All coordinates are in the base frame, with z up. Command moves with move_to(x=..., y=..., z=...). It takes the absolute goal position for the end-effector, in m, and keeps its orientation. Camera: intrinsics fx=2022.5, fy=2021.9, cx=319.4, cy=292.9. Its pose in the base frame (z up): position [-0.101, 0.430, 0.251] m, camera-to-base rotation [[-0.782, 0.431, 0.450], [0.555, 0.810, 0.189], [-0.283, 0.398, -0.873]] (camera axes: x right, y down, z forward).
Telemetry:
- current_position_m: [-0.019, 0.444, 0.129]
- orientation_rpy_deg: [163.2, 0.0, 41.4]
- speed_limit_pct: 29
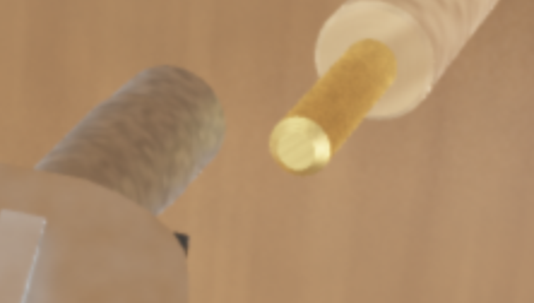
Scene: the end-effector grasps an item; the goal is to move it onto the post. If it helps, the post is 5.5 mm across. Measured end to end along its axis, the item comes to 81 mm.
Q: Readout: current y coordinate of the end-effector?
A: 0.444
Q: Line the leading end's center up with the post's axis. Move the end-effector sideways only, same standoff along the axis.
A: move_to(x=-0.027, y=0.452, z=0.129)
